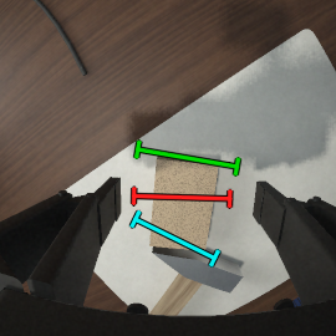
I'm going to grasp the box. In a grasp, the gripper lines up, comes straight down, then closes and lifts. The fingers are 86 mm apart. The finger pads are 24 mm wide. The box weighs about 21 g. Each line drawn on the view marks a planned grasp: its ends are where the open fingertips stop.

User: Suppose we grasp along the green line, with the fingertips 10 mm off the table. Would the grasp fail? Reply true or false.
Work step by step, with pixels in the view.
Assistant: Open fingertips: [137, 149] and [236, 166]
Way in: clear.
The fingers overlap it by 11 mm from their tips.
Width at the pads: 50 mm
Once gripped, the pads press on it head-on.
Weight: about 21 g
Center of mass: [182, 203], 37 mm horizontally from the middle of where it's gripped
The pads can hold that.
Answer: false
